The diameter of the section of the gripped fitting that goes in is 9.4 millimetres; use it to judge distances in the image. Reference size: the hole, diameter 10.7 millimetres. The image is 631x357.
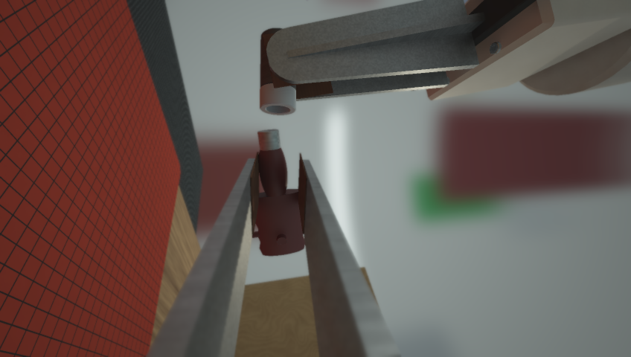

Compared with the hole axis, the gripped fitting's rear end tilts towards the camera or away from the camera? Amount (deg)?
away, 20°
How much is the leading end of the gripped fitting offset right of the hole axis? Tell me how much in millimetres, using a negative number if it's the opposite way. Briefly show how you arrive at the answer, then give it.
Tip at [268, 130], hole at [277, 109]
Gap along the axis ≈ 10.4 mm
Pushed straight in, it lands at [268, 107]
Its miss has a component of 9.6 px left
Scale that way ≈ 2.27 px/mm
Offset = 9.6 / 2.27 = 4.2 mm
So: -4.2
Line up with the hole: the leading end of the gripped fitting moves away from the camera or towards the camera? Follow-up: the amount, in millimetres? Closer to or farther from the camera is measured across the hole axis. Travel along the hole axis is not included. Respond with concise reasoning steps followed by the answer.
Tip at [268, 130], hole at [277, 109]
Gap along the axis ≈ 10.4 mm
Pushed straight in, it lands at [268, 107]
Its miss has a component of 2.1 px towards the camera
Scale that way ≈ 0.75 px/mm
Offset = 2.1 / 0.75 = 2.8 mm
So: away, 2.8 mm
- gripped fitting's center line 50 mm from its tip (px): [281, 231]
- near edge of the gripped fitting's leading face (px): [268, 131]
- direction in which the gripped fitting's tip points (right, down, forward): [-0.07, -0.95, -0.30]
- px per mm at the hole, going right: 2.2
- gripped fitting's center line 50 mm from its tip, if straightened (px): [266, 246]
